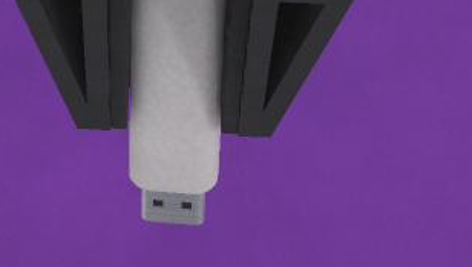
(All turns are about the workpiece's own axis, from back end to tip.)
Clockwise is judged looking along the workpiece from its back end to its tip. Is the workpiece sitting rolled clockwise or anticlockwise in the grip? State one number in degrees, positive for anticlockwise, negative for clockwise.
-5
